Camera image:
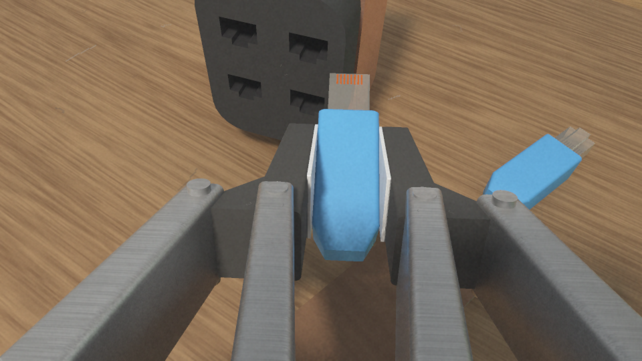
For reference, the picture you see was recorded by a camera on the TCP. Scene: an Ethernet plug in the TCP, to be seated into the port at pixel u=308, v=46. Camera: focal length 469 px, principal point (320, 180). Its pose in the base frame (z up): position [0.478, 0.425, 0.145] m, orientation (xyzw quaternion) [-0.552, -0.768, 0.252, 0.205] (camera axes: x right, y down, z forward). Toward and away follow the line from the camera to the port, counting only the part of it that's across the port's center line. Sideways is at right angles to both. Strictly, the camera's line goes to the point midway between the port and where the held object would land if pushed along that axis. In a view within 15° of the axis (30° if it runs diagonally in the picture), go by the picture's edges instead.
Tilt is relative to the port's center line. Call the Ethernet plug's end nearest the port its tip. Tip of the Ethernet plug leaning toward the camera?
Yes

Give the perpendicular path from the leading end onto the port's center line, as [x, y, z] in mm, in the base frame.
[0.0, -14.4, 5.2]

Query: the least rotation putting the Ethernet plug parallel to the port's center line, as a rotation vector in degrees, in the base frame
[0, -12, -15]

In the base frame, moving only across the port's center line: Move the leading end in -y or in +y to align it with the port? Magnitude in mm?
14.4 mm -y
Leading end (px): (349, 80)

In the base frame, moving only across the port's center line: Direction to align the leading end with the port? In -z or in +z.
+z
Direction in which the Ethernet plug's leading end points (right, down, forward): [0.05, -0.90, 0.44]

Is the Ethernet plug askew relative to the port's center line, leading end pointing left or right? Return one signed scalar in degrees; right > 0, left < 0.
-18

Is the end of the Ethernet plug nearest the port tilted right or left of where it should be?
left
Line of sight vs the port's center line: 40°
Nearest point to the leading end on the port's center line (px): (303, 55)
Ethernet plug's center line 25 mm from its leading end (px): (347, 153)
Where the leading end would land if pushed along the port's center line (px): (353, 71)

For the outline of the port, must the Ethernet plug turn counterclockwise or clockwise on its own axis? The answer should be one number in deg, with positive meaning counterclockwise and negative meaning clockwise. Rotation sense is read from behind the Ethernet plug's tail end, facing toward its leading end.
-1
